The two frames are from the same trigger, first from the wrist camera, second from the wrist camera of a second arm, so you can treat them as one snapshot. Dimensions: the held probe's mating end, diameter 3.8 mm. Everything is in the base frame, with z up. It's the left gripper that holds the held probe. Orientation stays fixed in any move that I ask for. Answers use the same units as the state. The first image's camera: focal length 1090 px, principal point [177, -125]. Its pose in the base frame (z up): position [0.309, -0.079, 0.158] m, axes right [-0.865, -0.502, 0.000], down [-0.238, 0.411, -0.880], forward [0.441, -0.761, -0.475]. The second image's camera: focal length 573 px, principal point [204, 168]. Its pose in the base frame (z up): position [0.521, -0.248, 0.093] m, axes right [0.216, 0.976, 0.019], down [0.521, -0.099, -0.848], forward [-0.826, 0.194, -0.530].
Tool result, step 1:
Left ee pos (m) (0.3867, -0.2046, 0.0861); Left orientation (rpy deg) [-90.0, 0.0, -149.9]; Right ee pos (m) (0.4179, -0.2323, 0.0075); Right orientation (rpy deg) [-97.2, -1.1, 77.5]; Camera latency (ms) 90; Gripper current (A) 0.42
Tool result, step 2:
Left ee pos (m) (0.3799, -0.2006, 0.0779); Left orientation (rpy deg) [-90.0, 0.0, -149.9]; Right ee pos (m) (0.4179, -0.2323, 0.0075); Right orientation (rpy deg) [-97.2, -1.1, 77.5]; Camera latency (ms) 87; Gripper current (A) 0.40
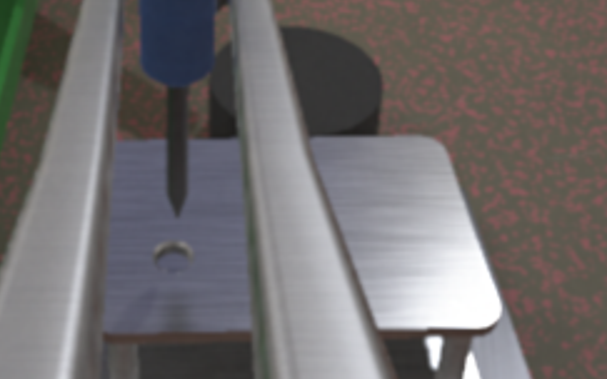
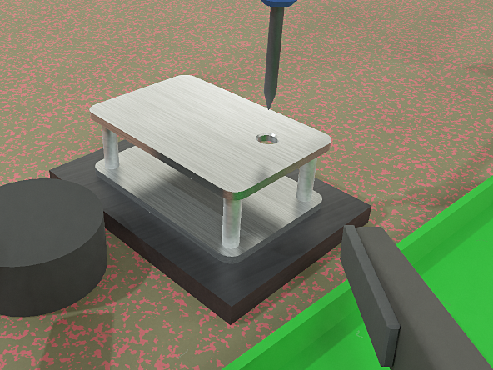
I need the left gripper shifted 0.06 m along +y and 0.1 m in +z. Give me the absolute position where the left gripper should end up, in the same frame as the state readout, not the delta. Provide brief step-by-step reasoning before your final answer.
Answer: Now at (0.3799, -0.2006, 0.0779)
Move by (0.0000, 0.0600, 0.1000)
x: 0.3799 + 0.0000 = 0.3799
y: -0.2006 + 0.0600 = -0.1406
z: 0.0779 + 0.1000 = 0.1779
Final answer: (0.3799, -0.1406, 0.1779)
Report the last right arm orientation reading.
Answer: [-97.2, -1.1, 77.5]
